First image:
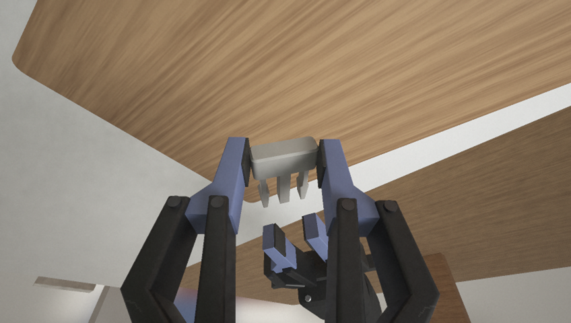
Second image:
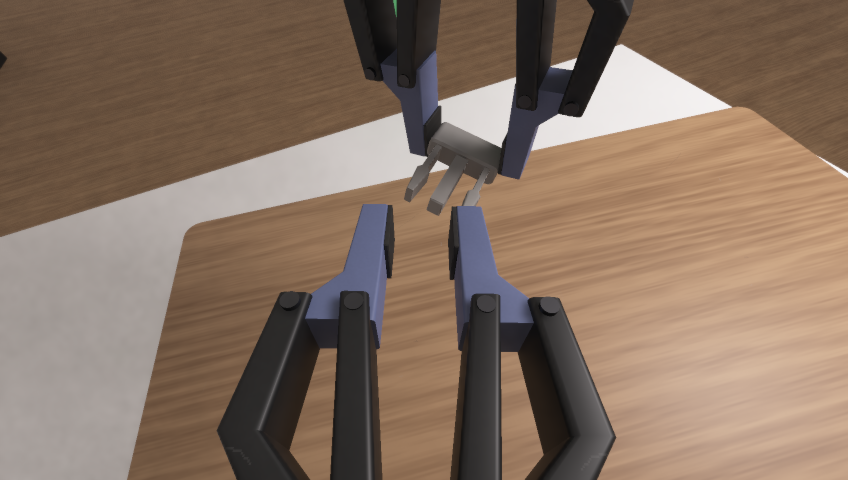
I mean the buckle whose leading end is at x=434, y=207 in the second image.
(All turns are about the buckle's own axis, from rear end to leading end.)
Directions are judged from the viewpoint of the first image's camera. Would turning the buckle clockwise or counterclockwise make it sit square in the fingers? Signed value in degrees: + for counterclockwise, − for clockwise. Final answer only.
-15.7

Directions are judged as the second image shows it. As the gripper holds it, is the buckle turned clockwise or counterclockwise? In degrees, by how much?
15.7 degrees clockwise

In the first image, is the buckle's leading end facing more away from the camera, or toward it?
Away
